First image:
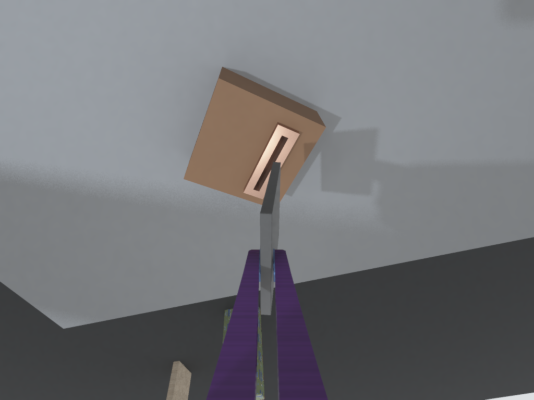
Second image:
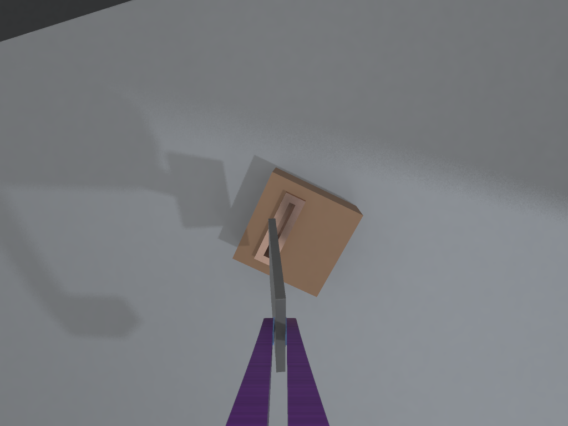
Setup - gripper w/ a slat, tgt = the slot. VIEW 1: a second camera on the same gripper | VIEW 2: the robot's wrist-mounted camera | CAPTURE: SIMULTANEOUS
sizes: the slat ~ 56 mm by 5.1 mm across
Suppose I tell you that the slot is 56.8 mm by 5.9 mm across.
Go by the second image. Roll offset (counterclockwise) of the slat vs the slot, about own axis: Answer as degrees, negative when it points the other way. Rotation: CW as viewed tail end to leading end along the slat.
25

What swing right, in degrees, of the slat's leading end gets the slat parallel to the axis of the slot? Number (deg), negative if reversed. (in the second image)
12

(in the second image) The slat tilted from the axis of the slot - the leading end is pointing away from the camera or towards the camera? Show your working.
Leading end at (272, 250)
50 mm back along its center line: (277, 299)
If it were straight, that would be at (264, 282)
The difference has a component of 14.5 px away from the camera
At about 1.49 px/mm, that's 14.5 / 1.49 = 9.7 mm
Its tail end leans asin(9.7 / 50) = 11° that way, so its leading end points towards the camera
Final answer: towards

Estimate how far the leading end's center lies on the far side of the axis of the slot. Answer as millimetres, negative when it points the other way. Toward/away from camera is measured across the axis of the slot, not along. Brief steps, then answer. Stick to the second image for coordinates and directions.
The second image: leading end at (272, 250), slot at (279, 231)
The first image: leading end at (276, 200), slot at (269, 165)
Let g be the gap along the axis, d the offset away from the second image's camera, and s the offset to the right in the second image
s ≈ -1.4 mm
In the second image it looks 15.4 mm out along the axis: 0.33 g + 0.95 d + 0.01 s = 15.4
In the first image it looks 25.0 mm out along the axis: 0.51 g - 0.81 d - 0.3 s = 25.0
Solving: g = 47.7 mm, d = -0.3 mm
Final answer: -0.3
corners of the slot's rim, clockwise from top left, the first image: (281, 135), (288, 138), (259, 191), (253, 189)
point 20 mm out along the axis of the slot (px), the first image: (271, 178)
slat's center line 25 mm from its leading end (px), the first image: (273, 215)
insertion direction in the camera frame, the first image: [-0.06, -0.60, 0.80]
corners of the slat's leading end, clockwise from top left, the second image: (268, 218), (275, 218), (276, 279), (269, 279)
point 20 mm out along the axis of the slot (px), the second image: (277, 238)
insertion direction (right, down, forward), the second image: [0.06, -0.25, 0.97]
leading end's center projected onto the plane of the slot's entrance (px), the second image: (277, 230)
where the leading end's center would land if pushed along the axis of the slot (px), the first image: (271, 165)

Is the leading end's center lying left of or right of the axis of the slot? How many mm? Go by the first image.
1.3 mm right

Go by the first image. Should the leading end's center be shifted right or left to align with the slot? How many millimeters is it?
1.3 mm left
